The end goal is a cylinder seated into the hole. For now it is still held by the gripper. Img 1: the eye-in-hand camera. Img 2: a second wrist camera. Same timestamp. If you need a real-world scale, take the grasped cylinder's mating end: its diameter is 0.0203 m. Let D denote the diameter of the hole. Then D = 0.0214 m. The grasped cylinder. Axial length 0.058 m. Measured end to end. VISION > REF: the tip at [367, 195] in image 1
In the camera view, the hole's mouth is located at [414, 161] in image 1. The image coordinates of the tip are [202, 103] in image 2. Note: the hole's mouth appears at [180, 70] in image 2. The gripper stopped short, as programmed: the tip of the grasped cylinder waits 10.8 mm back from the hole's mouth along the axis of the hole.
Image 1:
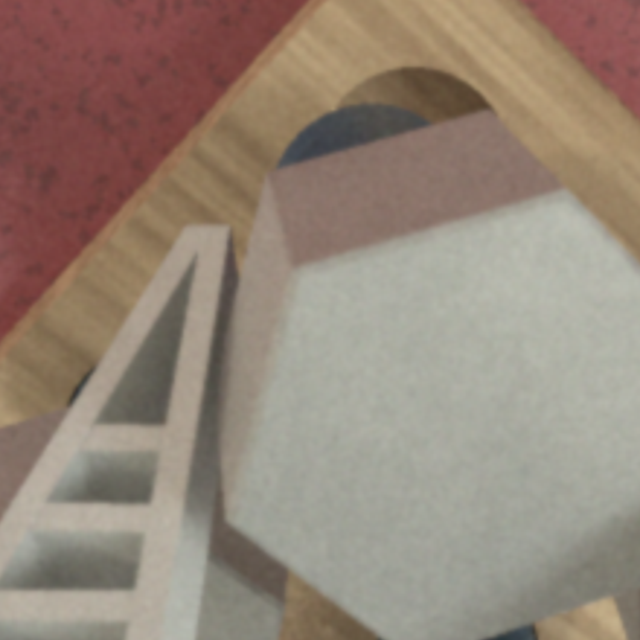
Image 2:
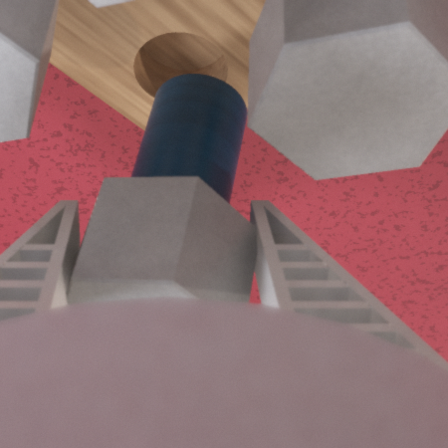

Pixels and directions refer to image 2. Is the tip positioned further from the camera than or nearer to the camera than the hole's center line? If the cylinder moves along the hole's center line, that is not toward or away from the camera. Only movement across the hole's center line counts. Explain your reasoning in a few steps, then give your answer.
Image 2: tip at [202, 103], hole at [180, 70]
Image 1: tip at [367, 195], hole at [414, 161]
Let g be the gap along the axis, d the offset away from image 2's camera, and s the offset to the right in image 2
s ≈ 5.4 mm
In image 2 it looks 6.4 mm out along the axis: 0.66 g + 0.76 d - 0.02 s = 6.4
In image 1 it looks 2.6 mm out along the axis: 0.28 g - 0.94 d - 0.21 s = 2.6
Solving: g = 10.7 mm, d = -0.8 mm
So: Nearer
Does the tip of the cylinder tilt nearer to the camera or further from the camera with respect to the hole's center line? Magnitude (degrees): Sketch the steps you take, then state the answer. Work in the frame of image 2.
If it were straight, the cylinder would be seen about 43° from end-on
It's seen about 45° from end-on
Its tail end leans 45 - 43 = 2° further from the camera, so its tip points nearer to the camera
So: Nearer, 2°
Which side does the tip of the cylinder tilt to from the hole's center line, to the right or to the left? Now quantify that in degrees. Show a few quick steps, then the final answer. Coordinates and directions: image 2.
Tip at [202, 103]
50 mm back along its center line: [153, 295]
If it were straight, that would be at [186, 296]
The difference has a component of 32.5 px to the left
At about 5.56 px/mm, that's 32.5 / 5.56 = 5.8 mm
Its tail end leans asin(5.8 / 50) = 7° that way, so its tip points to the right
So: Right, 7°
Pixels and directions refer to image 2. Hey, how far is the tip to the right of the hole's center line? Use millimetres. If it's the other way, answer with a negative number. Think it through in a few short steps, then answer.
Tip at [202, 103], hole at [180, 70]
Gap along the axis ≈ 10.8 mm
Pushed straight in, it lands at [204, 70]
Its miss has a component of 24.0 px to the right
Scale that way ≈ 4.43 px/mm
Offset = 24.0 / 4.43 = 5.4 mm
So: 5.4
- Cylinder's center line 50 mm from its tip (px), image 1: [464, 395]
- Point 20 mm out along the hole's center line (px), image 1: [424, 218]
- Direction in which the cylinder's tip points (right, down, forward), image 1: [-0.22, -0.37, 0.90]
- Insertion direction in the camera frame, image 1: [-0.11, -0.39, 0.92]
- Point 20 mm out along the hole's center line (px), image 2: [173, 133]
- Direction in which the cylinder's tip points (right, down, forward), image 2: [0.20, -0.79, 0.58]
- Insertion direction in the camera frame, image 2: [0.09, -0.79, 0.60]
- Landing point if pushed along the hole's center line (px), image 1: [365, 165]
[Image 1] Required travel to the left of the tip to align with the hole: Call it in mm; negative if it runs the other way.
-5.5
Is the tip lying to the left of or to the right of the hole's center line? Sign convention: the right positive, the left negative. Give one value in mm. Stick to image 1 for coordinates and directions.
-5.5
